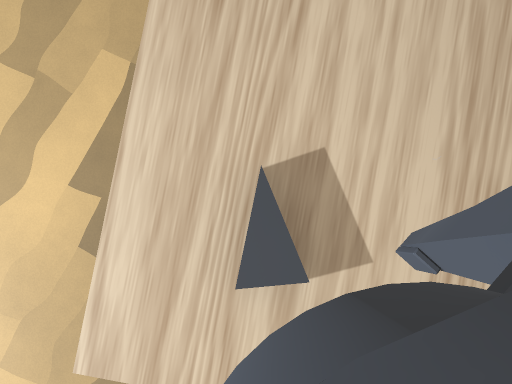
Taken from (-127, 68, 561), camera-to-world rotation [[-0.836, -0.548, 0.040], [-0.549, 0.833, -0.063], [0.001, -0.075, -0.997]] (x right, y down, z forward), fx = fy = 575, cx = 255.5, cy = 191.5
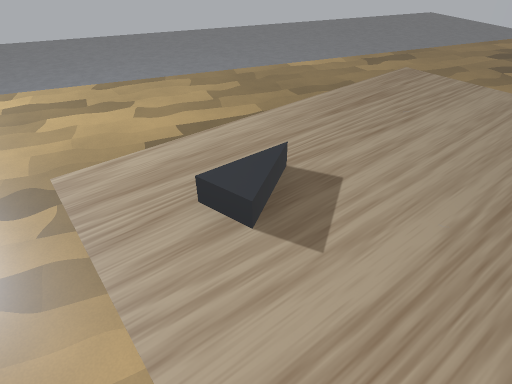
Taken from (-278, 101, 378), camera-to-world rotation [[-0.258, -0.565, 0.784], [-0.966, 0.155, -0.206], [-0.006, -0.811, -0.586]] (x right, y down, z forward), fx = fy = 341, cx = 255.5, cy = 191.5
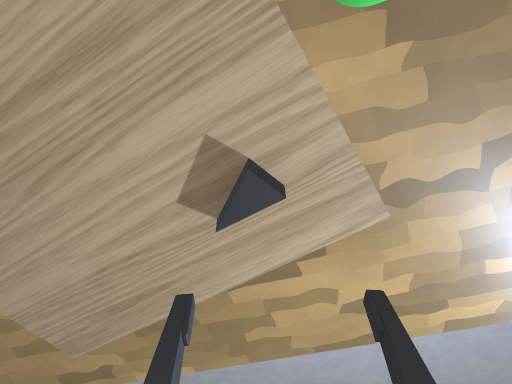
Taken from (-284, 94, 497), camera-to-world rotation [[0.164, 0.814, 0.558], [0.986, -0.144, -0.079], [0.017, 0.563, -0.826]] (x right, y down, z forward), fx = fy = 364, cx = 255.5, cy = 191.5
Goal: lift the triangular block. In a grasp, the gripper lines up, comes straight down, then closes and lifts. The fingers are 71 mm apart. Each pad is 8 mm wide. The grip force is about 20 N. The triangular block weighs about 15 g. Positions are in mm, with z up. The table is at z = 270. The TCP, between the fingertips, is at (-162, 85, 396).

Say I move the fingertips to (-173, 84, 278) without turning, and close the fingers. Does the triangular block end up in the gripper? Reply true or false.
false
